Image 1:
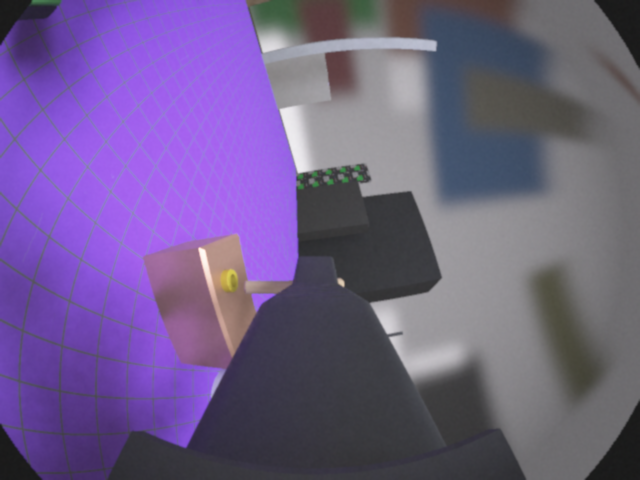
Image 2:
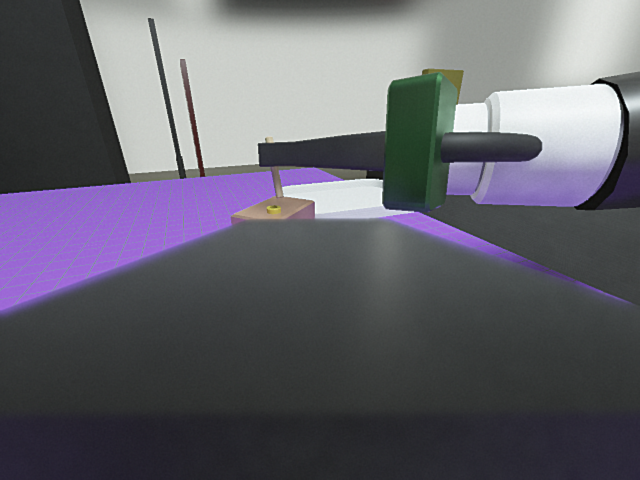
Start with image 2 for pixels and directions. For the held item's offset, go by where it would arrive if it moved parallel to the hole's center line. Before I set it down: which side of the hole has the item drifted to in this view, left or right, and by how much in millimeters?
Right, 5.9 millimeters
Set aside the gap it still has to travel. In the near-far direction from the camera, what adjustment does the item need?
Move it farther from the camera.
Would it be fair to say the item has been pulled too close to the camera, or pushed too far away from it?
pulled
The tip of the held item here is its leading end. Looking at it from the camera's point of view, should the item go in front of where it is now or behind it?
behind
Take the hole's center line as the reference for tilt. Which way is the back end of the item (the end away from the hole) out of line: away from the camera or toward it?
Away from the camera
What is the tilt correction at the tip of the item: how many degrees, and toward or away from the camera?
18.2° away from the camera
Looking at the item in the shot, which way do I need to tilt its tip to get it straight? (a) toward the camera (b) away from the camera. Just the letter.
b
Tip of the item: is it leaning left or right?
Right.
